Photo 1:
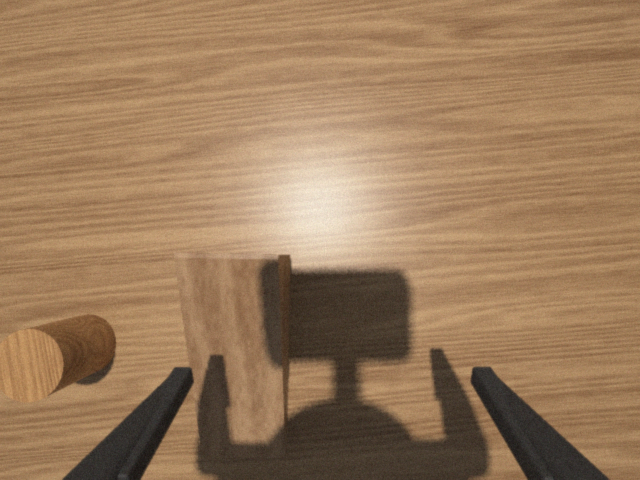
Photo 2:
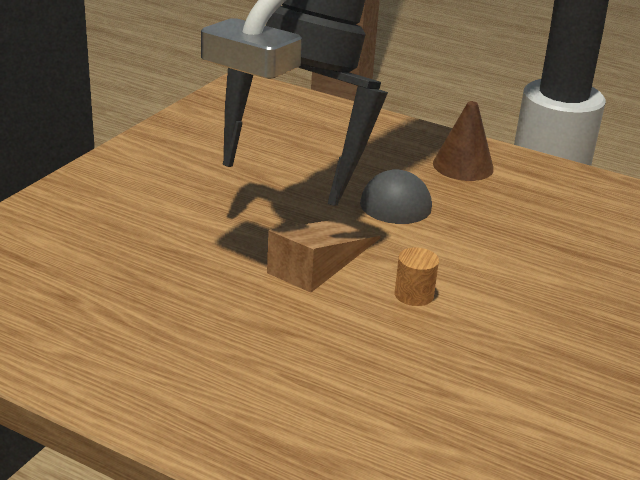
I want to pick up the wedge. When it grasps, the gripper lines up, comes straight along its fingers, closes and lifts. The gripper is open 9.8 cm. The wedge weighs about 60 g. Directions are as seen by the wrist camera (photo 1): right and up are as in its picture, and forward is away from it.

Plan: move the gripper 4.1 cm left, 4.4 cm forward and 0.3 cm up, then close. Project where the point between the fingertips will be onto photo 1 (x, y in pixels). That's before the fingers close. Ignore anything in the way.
(244, 329)

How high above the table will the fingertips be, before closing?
1.3 cm

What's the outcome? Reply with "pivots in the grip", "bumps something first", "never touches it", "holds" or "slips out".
holds

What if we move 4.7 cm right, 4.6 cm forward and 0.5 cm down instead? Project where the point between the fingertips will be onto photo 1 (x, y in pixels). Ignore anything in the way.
(422, 345)

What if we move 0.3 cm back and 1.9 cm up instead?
(330, 323)

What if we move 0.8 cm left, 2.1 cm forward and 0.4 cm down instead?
(309, 361)

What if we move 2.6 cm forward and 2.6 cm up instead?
(328, 289)
